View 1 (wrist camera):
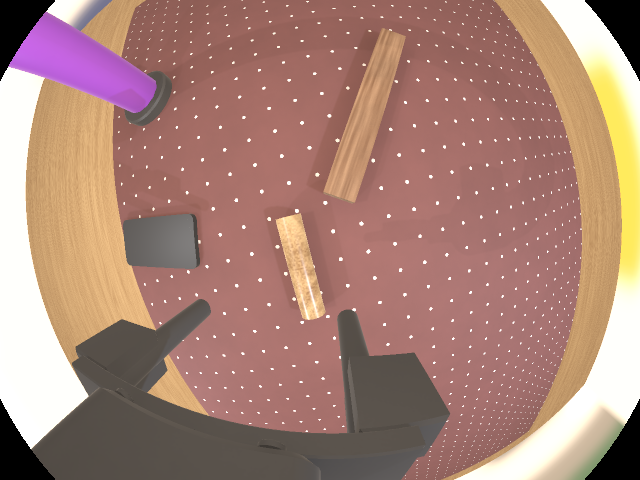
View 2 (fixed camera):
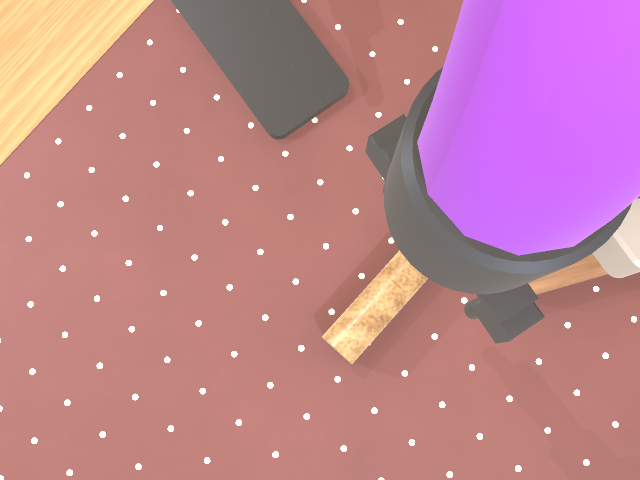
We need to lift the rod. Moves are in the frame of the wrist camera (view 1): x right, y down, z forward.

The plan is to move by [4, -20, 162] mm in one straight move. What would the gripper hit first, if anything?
The table
